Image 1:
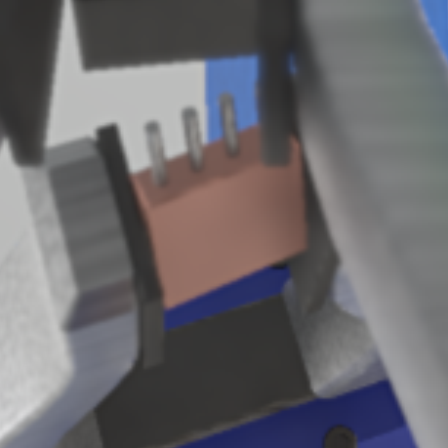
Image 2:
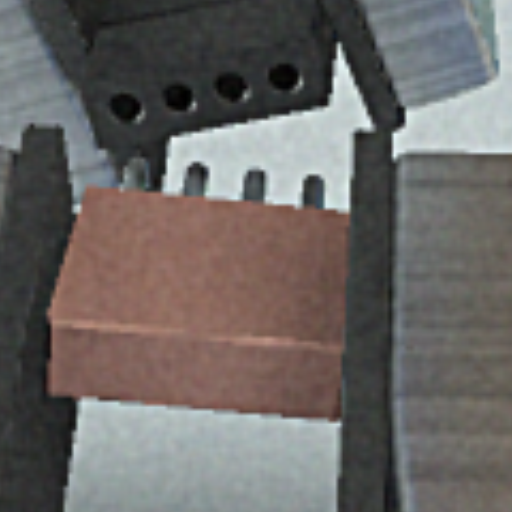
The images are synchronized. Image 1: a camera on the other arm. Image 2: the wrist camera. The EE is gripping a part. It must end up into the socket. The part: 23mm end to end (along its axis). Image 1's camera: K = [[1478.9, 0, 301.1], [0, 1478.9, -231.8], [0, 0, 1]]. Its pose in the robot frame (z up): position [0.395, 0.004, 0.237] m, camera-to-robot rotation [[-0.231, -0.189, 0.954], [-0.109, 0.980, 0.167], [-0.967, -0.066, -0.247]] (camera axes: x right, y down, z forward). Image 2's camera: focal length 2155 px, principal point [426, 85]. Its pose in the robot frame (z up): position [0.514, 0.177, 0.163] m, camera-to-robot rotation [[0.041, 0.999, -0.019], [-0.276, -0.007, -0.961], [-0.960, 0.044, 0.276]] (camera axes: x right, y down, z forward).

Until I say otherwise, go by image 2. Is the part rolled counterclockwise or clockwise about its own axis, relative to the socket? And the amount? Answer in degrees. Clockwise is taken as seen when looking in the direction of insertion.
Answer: Clockwise, 19.0 degrees

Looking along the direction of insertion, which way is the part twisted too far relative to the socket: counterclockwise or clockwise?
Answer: clockwise

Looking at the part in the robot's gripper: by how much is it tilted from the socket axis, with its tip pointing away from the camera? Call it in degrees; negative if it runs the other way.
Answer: 2.3

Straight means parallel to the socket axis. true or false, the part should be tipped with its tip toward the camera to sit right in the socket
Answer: true

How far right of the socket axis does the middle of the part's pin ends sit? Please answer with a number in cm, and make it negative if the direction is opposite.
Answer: 0.2

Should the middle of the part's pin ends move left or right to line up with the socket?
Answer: Left

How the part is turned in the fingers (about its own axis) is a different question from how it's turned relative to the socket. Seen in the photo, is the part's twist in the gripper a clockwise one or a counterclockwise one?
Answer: It's a clockwise twist.

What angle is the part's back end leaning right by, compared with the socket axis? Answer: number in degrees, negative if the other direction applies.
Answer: 1.2
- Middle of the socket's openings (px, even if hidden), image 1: [175, 40]
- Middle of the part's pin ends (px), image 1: [207, 105]
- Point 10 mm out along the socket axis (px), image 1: [183, 117]
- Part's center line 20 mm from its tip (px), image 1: [226, 242]
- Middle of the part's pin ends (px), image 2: [226, 175]
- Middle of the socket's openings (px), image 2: [204, 94]
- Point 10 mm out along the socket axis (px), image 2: [186, 165]
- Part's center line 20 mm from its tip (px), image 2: [199, 342]
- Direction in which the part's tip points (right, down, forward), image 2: [-0.02, -0.39, 0.92]
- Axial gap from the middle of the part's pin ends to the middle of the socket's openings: 1.0 cm
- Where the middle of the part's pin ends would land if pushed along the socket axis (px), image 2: [242, 103]
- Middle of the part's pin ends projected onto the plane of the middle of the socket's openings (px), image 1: [200, 27]
